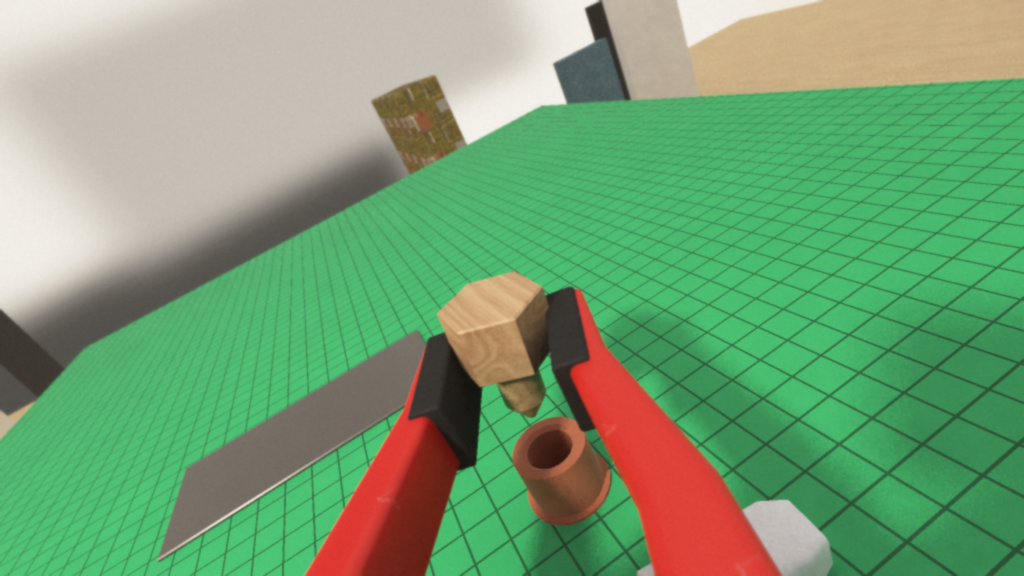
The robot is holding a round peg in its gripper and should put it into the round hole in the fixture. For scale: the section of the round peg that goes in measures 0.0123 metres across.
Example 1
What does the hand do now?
Swing the round peg's tail end 6° left, pivoting on its tip. Shift the round peg 2.0 mm away from the camera. Then guide it straight in.
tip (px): [532, 414]
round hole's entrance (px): [548, 446]
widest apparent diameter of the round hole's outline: 49 px
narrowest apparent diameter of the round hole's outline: 35 px
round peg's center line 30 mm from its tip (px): [500, 330]
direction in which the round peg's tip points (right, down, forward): [0.30, 0.84, 0.46]
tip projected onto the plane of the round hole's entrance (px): [551, 449]
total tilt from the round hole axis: 6°
